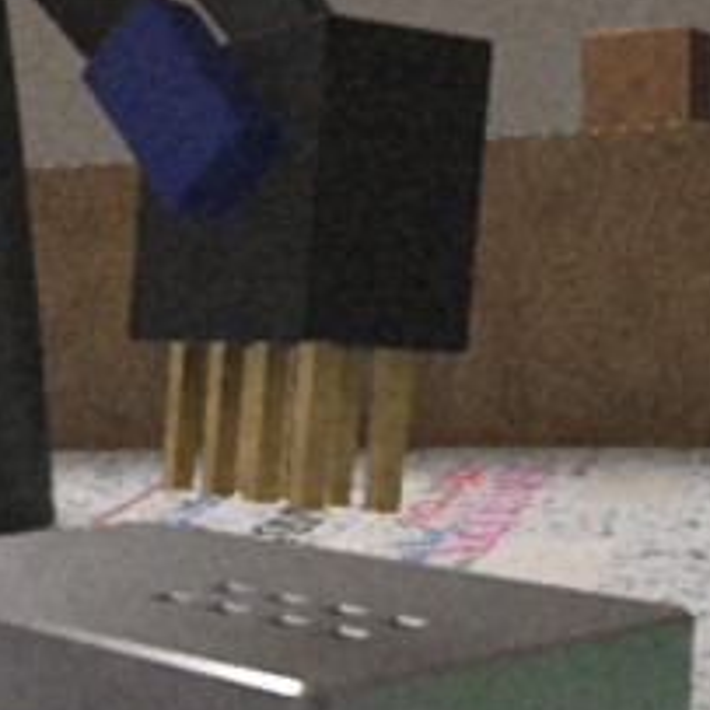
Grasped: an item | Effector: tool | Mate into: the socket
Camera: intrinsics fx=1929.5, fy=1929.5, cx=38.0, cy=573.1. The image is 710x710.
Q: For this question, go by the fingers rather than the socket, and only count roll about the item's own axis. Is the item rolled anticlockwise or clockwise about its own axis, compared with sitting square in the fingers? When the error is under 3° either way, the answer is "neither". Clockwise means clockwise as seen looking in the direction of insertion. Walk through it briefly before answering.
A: Across its tip, its midline runs from (226, 498) to (320, 503)
Square in the fingers, that would run from (241, 500) to (305, 501)
So it's rolled about 24° clockwise
Answer: Clockwise

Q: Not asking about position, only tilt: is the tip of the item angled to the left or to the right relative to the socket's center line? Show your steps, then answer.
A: Tip at (274, 501)
30 mm back along its center line: (299, 181)
If it were straight, that would be at (277, 178)
The difference has a component of 21.9 px to the right
At about 10.86 px/mm, that's 21.9 / 10.86 = 2.0 mm
Its back end leans asin(2.0 / 30) = 4° that way, so its tip points to the left
Answer: Left

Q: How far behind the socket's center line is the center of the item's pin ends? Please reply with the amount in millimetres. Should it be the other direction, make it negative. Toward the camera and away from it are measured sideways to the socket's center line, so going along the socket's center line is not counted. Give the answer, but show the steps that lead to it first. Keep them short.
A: Tip at (274, 501), socket at (281, 609)
Gap along the axis ≈ 11.5 mm
Pushed straight in, it lands at (272, 619)
Its miss has a component of 10.9 px toward the viewer
Scale that way ≈ 1.96 px/mm
Offset = 10.9 / 1.96 = 5.6 mm
Answer: -5.6

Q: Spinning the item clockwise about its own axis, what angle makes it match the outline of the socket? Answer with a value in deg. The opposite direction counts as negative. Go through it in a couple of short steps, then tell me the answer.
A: Across its tip, its midline runs from (226, 498) to (320, 503)
Matched to the socket, that would run from (234, 499) to (312, 502)
So it's rolled about 14° clockwise
Answer: -14

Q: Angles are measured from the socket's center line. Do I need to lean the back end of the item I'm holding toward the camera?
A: Yes.

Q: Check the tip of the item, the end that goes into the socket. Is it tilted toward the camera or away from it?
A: Toward the camera

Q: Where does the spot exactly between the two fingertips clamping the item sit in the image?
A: (334, 200)

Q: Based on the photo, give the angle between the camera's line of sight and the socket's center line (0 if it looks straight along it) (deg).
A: 79
